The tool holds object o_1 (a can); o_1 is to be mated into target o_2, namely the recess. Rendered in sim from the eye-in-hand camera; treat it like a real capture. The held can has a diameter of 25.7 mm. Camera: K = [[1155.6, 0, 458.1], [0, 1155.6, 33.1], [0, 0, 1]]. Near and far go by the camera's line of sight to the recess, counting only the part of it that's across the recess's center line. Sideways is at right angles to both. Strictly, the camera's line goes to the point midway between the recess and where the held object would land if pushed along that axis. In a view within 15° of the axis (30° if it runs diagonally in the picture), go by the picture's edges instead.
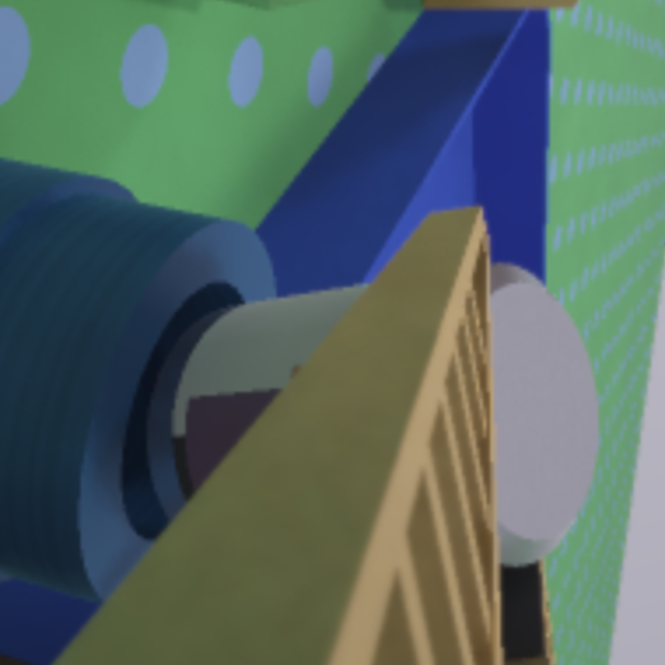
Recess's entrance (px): [193, 407]
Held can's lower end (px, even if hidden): [232, 428]
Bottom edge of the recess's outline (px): [152, 540]
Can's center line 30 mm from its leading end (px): [450, 412]
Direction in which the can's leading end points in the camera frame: [-0.79, 0.24, 0.57]
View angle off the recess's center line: 65°
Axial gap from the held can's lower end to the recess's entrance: 5.4 mm
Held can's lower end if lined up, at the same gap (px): [237, 418]
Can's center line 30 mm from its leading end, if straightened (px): [500, 496]
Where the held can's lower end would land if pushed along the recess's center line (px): [188, 417]
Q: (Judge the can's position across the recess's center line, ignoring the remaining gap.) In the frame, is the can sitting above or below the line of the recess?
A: Below
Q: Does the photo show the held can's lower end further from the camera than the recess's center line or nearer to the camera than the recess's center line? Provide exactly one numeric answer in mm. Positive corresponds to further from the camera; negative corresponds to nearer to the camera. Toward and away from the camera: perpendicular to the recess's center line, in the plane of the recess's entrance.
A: -0.4
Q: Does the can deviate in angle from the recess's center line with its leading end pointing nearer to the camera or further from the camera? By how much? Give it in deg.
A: Further, 27°
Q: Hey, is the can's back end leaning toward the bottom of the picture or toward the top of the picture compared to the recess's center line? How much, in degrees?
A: Up, 12°
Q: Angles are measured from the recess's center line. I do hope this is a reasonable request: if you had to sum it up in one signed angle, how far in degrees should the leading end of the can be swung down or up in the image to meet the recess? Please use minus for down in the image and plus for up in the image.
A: +12°
